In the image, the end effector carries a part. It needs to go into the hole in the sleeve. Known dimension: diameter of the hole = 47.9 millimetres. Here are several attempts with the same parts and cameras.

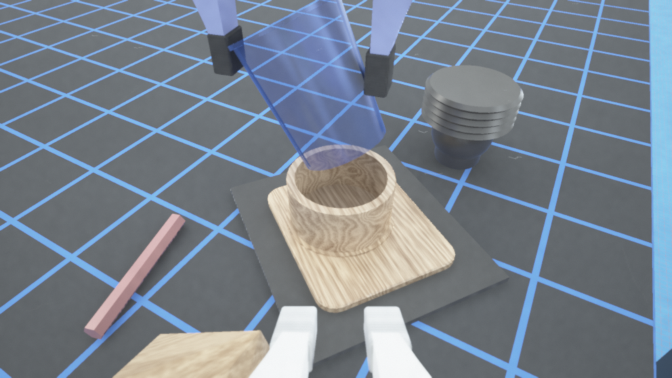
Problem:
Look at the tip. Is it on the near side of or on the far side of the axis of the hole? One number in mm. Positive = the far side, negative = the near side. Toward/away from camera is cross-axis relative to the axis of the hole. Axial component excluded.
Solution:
7.9
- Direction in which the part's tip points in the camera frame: [0.42, 0.81, 0.41]

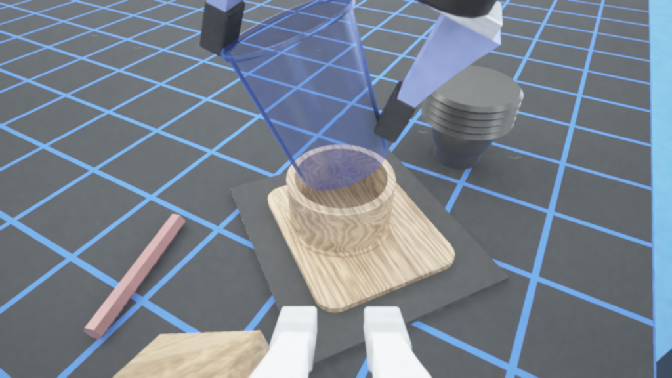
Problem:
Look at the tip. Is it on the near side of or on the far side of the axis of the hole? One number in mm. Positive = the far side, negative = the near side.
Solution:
-6.7
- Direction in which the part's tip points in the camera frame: [0.35, 0.76, 0.55]

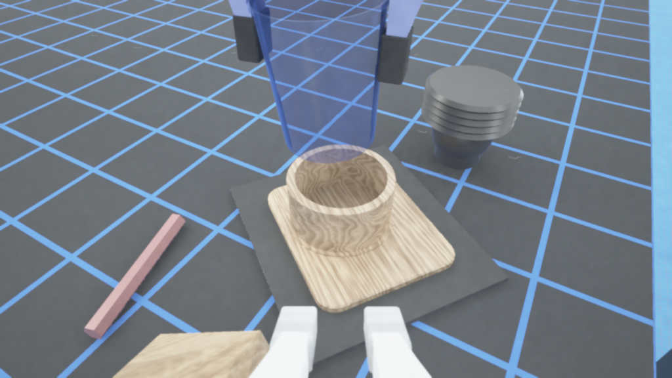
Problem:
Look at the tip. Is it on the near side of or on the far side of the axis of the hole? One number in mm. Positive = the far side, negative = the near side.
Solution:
7.4
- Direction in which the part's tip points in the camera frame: [0.05, 0.71, 0.70]

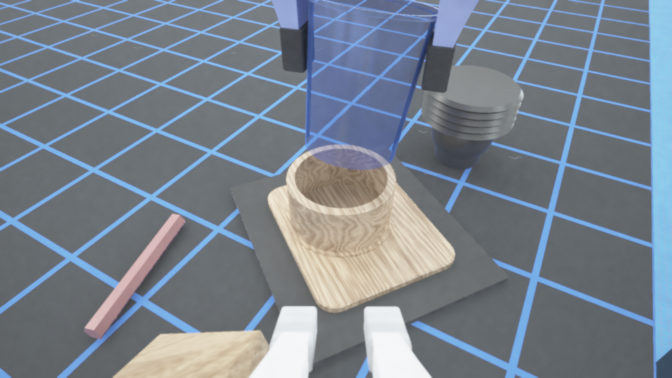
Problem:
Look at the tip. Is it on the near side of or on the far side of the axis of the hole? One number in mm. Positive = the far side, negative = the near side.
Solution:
2.6
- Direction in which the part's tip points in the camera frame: [-0.13, 0.83, 0.54]

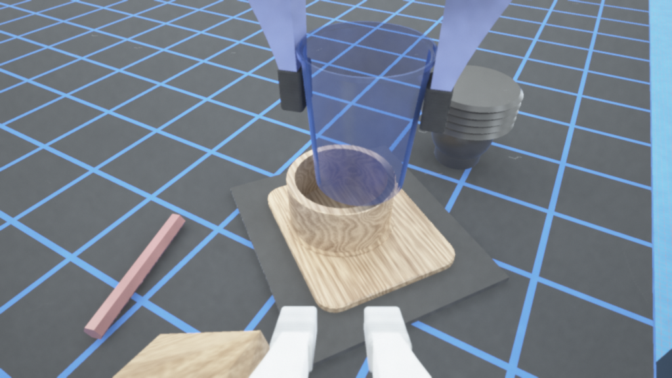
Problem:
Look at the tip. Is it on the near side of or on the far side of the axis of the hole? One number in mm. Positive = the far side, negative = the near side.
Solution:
-3.1
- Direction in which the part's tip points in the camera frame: [0.00, 0.74, 0.67]
